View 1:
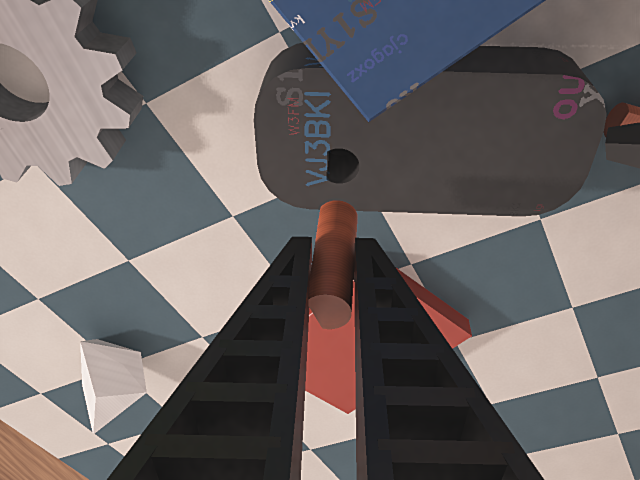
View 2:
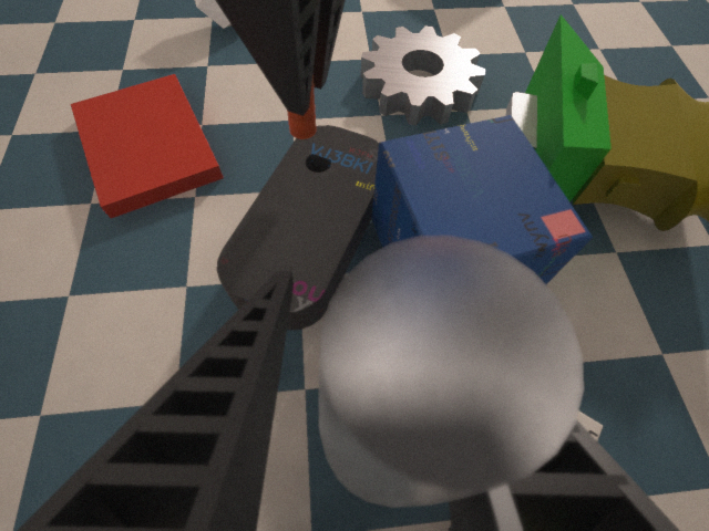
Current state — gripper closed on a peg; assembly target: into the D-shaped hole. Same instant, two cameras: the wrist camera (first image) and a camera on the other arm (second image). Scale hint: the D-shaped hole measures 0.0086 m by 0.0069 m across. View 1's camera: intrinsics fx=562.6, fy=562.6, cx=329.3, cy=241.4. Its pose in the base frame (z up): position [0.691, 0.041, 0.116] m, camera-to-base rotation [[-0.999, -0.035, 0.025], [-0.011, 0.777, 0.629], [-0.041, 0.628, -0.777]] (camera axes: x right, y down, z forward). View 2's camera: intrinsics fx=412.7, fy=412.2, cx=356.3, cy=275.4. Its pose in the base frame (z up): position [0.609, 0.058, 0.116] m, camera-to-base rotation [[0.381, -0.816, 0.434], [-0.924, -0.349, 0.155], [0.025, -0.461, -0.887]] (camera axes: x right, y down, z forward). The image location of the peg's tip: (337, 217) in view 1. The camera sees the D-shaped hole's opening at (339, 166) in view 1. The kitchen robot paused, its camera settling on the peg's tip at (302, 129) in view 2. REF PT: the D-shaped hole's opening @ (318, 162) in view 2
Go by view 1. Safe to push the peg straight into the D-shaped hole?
Not yet. Roll the peg 24° clockwise, as seen from its rear end. Move the peg 0.0043 m to the near side. Then push it straight in.
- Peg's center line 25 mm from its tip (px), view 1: (327, 306)
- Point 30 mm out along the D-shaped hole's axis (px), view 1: (333, 259)
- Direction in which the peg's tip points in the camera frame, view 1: [0.08, -0.62, 0.78]
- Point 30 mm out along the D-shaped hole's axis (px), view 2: (311, 81)
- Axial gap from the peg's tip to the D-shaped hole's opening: 0.0122 m
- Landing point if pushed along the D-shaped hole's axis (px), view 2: (306, 158)
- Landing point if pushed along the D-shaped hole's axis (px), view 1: (339, 183)

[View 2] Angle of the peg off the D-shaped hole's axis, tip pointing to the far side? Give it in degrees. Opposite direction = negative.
-2

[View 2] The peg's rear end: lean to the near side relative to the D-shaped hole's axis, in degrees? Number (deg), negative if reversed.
-2

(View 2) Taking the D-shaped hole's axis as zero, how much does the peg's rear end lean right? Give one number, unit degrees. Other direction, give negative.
+1
